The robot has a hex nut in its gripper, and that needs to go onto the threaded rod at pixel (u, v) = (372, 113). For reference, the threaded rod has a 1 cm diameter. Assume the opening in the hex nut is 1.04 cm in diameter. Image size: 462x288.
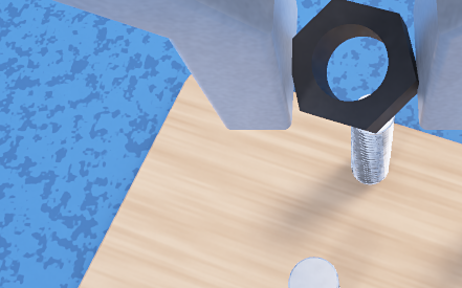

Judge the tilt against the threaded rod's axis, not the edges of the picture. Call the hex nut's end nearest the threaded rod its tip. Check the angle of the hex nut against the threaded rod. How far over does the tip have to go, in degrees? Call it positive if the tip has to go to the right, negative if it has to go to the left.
-11°
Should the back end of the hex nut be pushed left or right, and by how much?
Right, 11°
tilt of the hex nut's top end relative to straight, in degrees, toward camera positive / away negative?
+19°
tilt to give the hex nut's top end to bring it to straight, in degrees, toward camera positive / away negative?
-19°
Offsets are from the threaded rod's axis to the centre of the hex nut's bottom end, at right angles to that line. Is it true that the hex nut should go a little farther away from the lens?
Yes
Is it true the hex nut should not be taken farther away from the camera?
No
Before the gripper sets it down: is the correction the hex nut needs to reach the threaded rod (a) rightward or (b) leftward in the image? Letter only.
a
